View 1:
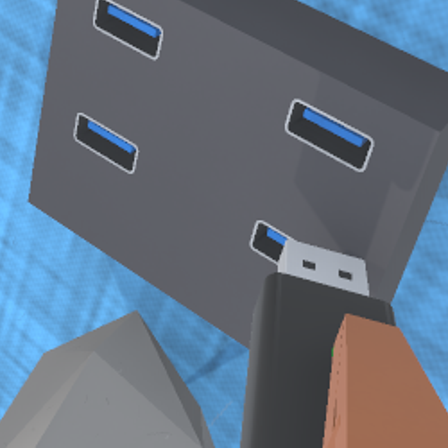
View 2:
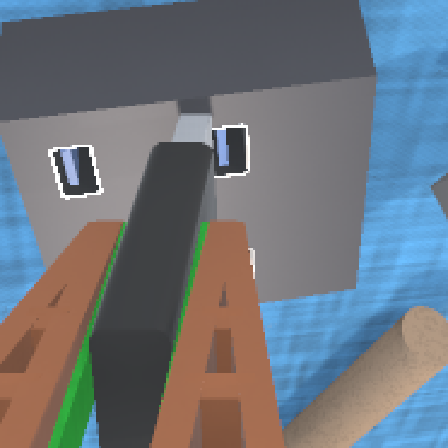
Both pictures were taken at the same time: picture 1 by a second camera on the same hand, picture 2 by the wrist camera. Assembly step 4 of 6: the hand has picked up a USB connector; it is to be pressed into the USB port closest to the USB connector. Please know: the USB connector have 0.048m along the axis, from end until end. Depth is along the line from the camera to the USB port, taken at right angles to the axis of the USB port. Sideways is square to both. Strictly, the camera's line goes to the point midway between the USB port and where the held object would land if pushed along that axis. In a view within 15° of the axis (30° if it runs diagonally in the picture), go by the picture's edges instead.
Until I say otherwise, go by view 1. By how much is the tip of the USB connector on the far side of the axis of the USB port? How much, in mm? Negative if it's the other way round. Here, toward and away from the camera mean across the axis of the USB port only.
-6
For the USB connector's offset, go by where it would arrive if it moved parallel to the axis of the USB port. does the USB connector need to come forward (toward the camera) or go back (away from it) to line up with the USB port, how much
back, 6 mm
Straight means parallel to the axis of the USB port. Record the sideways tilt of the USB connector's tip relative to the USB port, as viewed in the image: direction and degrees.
Left, 21°
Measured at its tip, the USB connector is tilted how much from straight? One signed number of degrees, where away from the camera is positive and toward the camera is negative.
+20°
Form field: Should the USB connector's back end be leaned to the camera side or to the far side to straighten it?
The back end should be leaned 20° to the far side.
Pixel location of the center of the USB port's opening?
(289, 254)
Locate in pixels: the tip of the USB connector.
(321, 261)
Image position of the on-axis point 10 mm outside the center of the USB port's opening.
(255, 289)
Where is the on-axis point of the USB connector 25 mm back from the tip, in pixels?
(326, 378)
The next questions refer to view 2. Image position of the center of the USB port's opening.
(229, 151)
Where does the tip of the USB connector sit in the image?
(197, 150)
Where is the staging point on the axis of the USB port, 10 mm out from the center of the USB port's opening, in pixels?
(236, 210)
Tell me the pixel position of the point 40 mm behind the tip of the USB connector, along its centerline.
(148, 342)
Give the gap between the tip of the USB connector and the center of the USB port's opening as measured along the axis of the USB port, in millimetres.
3 mm
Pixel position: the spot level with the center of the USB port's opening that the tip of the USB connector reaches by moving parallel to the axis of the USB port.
(195, 133)
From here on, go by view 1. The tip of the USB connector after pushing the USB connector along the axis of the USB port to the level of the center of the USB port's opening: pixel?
(330, 251)
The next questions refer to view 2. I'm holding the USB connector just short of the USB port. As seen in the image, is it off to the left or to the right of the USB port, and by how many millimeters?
To the left, 5 mm
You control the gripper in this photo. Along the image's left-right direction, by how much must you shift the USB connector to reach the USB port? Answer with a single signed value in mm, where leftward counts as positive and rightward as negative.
-5 mm
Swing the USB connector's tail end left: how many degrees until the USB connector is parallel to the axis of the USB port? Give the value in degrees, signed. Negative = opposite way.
-10
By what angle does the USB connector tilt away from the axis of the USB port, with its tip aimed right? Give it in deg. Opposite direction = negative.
10
